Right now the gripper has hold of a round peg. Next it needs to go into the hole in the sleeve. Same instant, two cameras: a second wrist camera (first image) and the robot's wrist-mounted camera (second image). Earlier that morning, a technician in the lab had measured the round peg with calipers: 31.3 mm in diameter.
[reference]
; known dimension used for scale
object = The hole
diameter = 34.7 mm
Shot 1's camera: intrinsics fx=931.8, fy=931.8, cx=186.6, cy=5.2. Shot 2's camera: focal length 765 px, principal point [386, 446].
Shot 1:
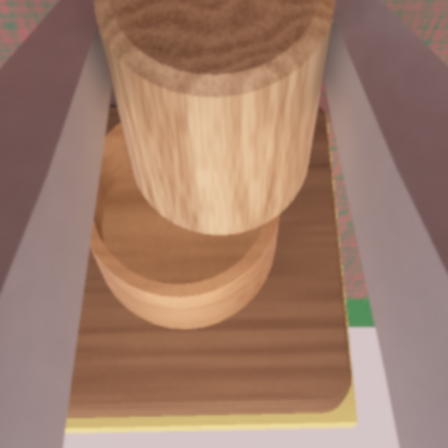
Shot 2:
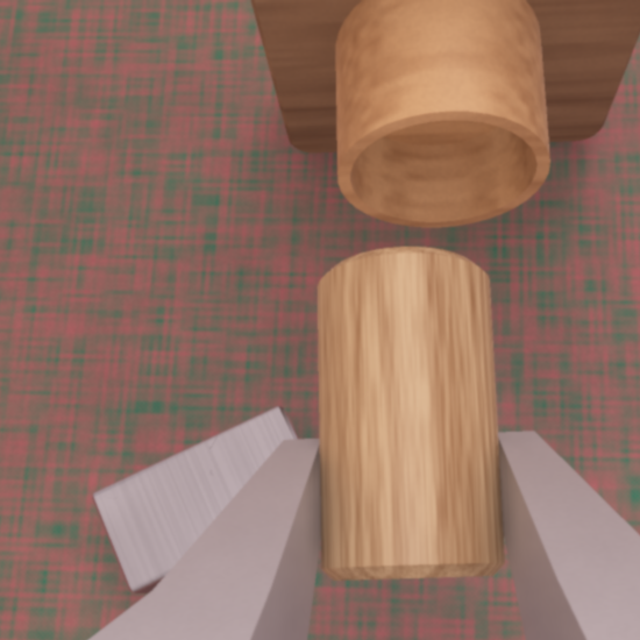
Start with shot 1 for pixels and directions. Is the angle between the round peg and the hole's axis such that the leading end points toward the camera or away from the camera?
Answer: Toward
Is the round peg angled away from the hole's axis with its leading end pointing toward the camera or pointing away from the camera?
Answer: Toward
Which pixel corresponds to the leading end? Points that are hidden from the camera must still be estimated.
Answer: [219, 152]
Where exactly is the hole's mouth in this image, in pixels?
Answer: [179, 194]
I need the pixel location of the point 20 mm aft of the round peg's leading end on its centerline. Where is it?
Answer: [217, 101]
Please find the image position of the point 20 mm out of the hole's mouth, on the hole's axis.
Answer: [173, 155]
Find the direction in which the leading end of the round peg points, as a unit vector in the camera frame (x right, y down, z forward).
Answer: [0.04, 0.54, 0.84]
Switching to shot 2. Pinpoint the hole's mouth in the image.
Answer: [442, 177]
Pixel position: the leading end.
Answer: [403, 278]
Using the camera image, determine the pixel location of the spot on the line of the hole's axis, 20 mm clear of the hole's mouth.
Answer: [447, 277]
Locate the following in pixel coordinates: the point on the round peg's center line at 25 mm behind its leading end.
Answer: [407, 412]
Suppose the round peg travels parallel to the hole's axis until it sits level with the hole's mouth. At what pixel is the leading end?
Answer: [399, 180]
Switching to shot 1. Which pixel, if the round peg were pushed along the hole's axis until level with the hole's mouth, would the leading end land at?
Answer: [220, 191]
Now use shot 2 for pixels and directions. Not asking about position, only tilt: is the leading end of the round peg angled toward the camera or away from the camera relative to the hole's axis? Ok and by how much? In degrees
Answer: Toward, 2°
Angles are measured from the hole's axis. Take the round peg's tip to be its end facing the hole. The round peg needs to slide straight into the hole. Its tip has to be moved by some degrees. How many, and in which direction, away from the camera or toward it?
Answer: 2 degrees, away from the camera.
